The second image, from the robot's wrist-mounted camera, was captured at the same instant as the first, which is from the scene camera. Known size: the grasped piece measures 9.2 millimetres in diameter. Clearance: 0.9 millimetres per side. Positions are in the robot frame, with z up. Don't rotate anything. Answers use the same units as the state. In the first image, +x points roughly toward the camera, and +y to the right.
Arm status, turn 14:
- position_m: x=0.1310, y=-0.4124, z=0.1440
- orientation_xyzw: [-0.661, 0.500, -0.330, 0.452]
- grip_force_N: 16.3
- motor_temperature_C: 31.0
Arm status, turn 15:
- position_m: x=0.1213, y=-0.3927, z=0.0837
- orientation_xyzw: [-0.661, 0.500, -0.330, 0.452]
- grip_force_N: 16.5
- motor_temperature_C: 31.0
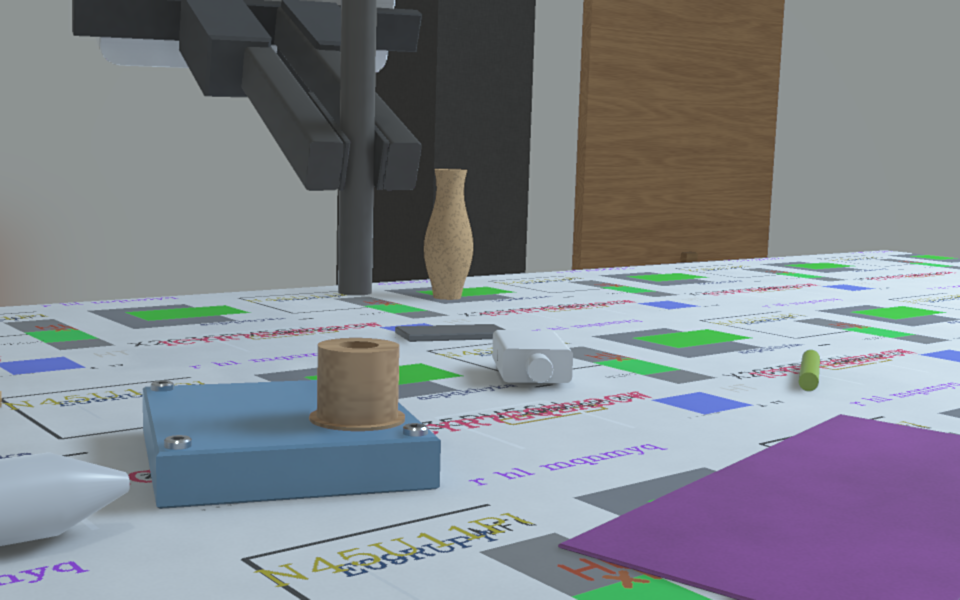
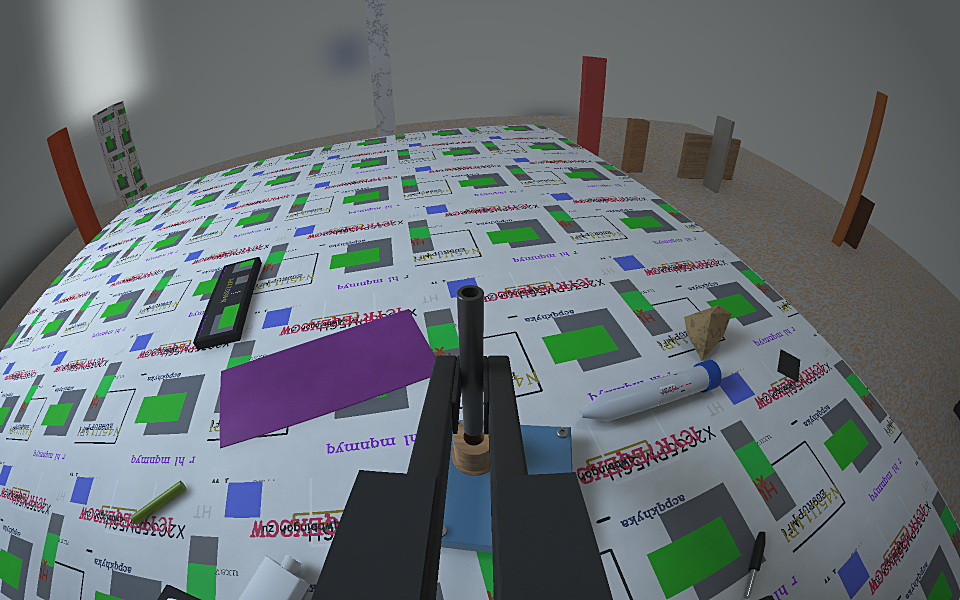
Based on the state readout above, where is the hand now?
x=0.1213, y=-0.3927, z=0.0837
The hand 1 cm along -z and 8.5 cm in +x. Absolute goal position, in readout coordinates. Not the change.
x=0.2063, y=-0.3927, z=0.0737
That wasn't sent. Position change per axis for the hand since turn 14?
x=-0.0097, y=0.0197, z=-0.0603
